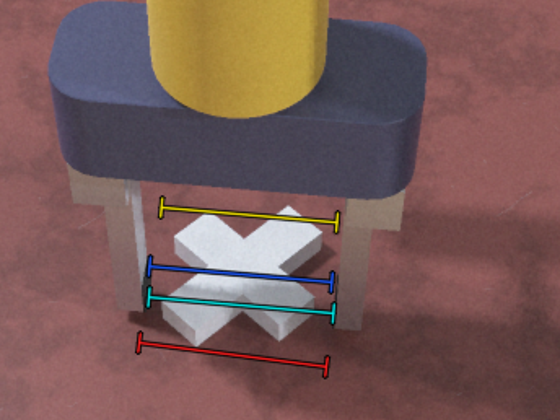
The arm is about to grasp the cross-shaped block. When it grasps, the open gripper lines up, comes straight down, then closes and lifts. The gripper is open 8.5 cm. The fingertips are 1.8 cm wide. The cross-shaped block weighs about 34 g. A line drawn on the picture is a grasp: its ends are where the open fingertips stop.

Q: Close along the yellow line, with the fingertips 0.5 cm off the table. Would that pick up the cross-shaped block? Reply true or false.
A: false
